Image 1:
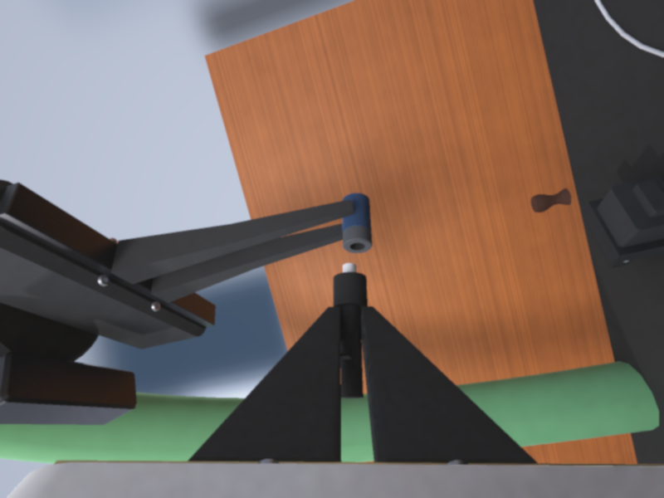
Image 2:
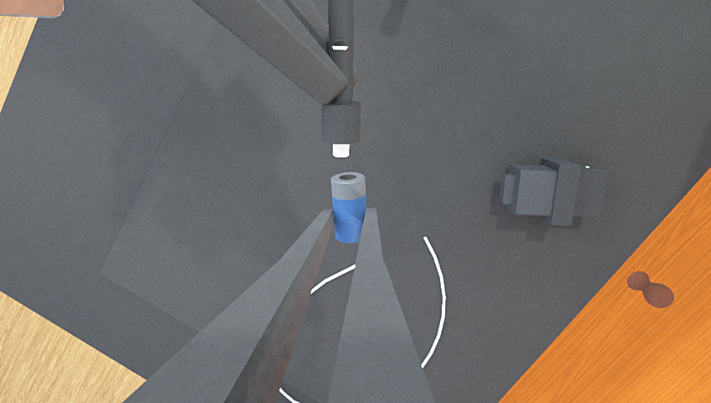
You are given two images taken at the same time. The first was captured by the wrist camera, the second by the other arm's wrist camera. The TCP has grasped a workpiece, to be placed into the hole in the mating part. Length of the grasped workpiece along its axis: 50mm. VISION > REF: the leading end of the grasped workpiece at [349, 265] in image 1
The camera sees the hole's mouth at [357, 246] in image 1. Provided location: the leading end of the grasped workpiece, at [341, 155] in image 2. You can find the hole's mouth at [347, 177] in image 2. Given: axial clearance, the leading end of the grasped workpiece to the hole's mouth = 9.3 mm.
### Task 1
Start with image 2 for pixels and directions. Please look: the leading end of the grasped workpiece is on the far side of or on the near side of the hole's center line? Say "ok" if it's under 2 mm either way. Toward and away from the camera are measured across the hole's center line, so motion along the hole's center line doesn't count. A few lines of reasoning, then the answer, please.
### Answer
Image 2: tip at [341, 155], hole at [347, 177]
Image 1: tip at [349, 265], hole at [357, 246]
Let g be the gap along the axis, d the offset away from image 2's camera, and s the offset to the right in image 2
s ≈ -1.9 mm
In image 2 it looks 7.9 mm out along the axis: 0.95 g + 0.31 d = 7.9
In image 1 it looks -3.5 mm across the axis (right is positive): 0.95 d + 0.3 s = -3.5
Solving: g = 9.3 mm, d = -3.1 mm
So: Near side
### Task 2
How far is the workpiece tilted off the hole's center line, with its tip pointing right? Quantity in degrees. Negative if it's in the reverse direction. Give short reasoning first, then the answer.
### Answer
Tip at [341, 155]
30 mm back along its center line: [341, 64]
If it were straight, that would be at [335, 64]
The difference has a component of 5.9 px right
At about 3.1 px/mm, that's 5.9 / 3.1 = 1.9 mm
Its rear end leans asin(1.9 / 30) = 4° that way, so its tip points left
So: -4
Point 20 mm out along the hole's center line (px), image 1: [358, 290]
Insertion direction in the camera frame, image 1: [0.01, -0.87, 0.49]
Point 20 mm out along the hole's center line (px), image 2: [344, 122]
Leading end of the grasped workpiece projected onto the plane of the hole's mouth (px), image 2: [342, 180]
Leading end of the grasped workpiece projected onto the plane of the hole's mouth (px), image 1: [349, 245]
